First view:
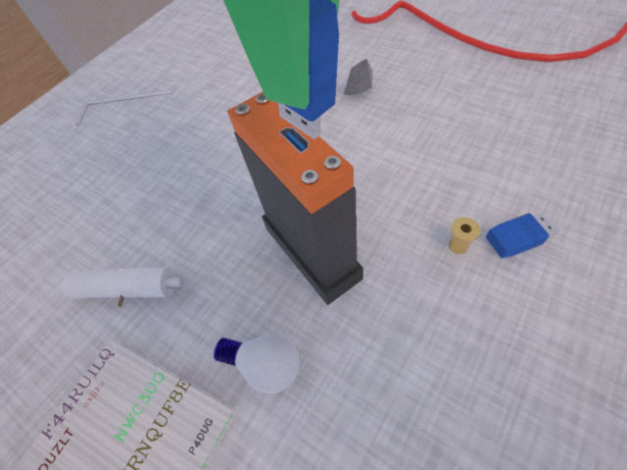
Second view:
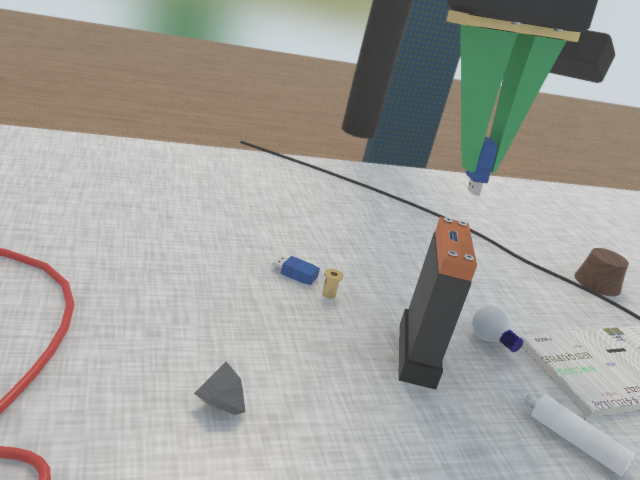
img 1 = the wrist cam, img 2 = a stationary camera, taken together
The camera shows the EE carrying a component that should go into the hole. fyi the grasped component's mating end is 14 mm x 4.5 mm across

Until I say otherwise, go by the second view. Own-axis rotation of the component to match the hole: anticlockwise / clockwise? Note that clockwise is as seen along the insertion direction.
clockwise

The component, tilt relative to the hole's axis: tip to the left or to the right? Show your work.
Tip at (472, 192)
30 mm back along its center line: (484, 147)
If it were straight, that would be at (488, 148)
The difference has a component of 3.7 px to the left
At about 1.63 px/mm, that's 3.7 / 1.63 = 2.3 mm
Its upper end leans asin(2.3 / 30) = 4° that way, so its tip points to the right
Final answer: right

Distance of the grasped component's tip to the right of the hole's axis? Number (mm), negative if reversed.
2.5

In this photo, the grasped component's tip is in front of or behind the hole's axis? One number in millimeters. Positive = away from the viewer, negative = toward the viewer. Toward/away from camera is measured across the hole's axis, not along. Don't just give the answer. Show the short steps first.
The second view: tip at (472, 192), hole at (453, 235)
The first view: tip at (302, 124), hole at (295, 138)
Let g be the gap along the axis, d the offset away from the second view's camera, and s the offset to the right in the second view
s ≈ 2.5 mm
In the second view it looks 30.7 mm out along the axis: 0.91 g + 0.4 d = 30.7
In the first view it looks 3.7 mm out along the axis: 0.74 g - 0.66 d - 0.17 s = 3.7
Solving: g = 24.4 mm, d = 21.2 mm
Final answer: 21.2

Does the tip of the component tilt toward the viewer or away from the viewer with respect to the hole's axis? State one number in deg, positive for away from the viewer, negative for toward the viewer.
-5

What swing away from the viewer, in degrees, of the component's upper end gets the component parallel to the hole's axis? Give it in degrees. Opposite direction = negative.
-5
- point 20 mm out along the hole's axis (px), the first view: (286, 94)
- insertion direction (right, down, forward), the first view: [0.11, 0.52, 0.84]
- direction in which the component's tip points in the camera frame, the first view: [0.01, 0.49, 0.87]
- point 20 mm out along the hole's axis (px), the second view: (463, 207)
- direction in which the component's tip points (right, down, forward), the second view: [-0.16, 0.91, 0.37]
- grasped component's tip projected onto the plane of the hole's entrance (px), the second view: (461, 224)
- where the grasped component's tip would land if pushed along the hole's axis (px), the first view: (311, 178)
